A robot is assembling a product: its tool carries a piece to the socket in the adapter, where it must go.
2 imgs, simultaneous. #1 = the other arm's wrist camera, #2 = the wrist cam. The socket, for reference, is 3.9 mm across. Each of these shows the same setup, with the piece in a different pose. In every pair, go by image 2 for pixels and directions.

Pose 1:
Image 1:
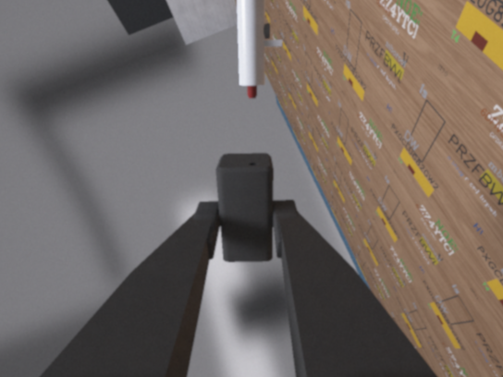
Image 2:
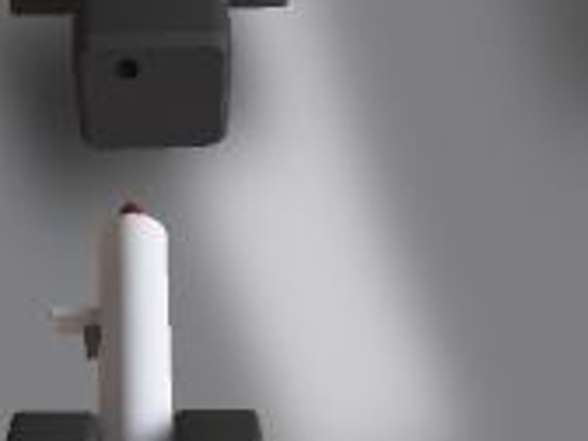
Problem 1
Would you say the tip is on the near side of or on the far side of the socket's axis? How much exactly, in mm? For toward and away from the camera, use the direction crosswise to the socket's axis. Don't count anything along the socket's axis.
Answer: 0.0 mm

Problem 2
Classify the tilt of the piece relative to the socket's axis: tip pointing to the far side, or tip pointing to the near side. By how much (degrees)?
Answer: 0 degrees

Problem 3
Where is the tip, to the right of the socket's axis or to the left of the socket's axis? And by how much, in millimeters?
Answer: 0.0 mm

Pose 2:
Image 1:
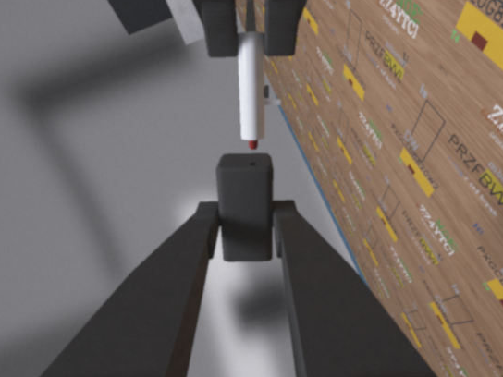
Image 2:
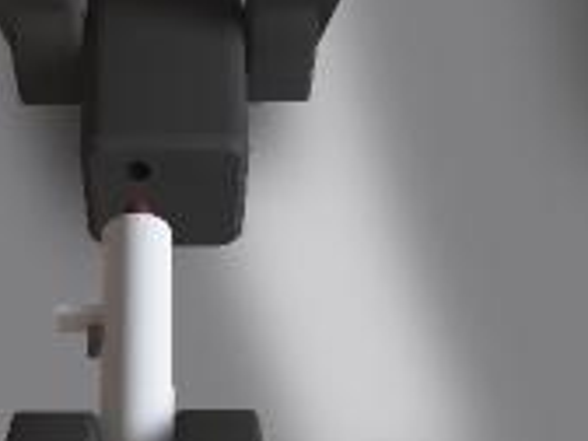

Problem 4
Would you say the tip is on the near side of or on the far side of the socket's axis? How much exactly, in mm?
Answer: Far side, 0.1 mm

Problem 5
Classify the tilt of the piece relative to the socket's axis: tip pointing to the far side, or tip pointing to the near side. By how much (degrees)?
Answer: Near side, 1 degree

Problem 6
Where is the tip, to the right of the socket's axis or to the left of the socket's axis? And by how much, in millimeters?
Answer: 0.0 mm

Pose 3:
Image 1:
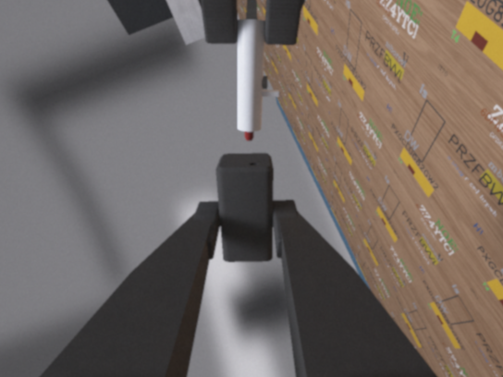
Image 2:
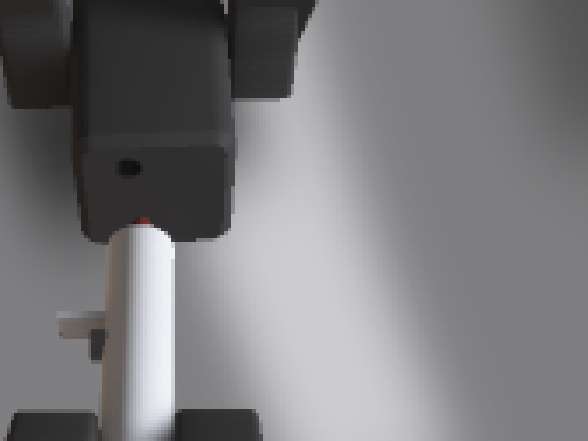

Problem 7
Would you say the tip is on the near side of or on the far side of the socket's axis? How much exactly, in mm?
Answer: Far side, 0.4 mm

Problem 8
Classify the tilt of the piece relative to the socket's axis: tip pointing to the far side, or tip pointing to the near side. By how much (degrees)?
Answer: Far side, 4 degrees

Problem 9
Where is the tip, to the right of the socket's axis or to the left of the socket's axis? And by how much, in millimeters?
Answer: Right, 1.6 mm
